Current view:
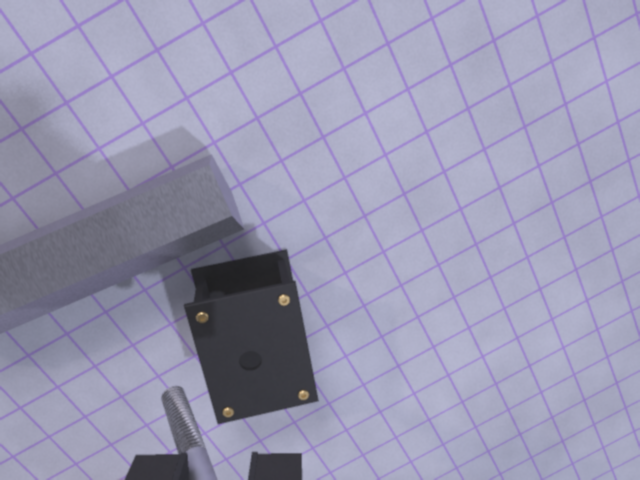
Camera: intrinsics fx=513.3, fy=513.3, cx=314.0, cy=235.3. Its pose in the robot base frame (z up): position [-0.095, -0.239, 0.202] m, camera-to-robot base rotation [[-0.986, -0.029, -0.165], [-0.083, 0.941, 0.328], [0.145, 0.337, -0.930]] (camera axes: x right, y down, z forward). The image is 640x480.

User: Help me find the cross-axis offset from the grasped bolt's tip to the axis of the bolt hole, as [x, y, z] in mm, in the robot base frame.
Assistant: [-26.3, 0.4, 0.0]
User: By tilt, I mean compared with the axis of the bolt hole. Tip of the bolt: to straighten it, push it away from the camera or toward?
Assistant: Away
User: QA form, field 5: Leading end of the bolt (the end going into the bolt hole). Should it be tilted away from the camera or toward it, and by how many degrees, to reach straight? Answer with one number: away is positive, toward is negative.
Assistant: 7°
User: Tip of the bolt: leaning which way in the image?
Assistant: Left
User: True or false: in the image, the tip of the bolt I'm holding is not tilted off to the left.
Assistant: False
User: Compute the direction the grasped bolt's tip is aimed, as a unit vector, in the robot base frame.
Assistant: [0.33, -0.12, -0.94]
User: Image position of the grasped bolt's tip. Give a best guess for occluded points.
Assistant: (172, 394)
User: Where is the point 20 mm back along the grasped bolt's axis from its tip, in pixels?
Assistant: (188, 439)
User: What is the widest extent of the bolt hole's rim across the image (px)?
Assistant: 23
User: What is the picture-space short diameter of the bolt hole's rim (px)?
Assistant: 20
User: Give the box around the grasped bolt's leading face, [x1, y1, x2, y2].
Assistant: [160, 385, 184, 403]
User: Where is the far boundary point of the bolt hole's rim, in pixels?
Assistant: (249, 370)
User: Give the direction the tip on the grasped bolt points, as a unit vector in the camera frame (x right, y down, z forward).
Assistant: [-0.45, -0.44, 0.78]
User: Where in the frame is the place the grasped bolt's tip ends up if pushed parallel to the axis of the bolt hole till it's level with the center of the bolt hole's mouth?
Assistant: (178, 360)
